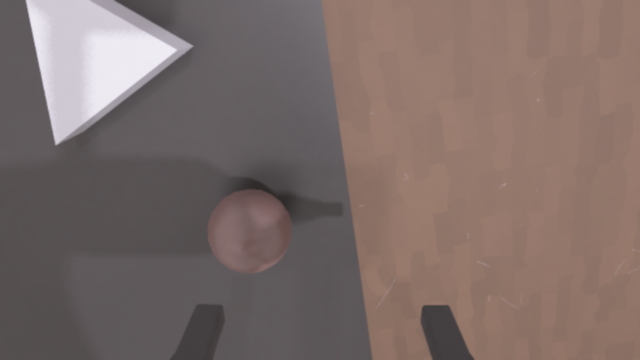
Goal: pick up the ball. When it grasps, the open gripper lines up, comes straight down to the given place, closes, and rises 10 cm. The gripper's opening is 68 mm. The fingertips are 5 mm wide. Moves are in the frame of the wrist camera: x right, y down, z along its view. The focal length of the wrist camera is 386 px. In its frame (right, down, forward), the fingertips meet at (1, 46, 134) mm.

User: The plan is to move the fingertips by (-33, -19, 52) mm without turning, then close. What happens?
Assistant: It's held firmly, and lifts cleanly.
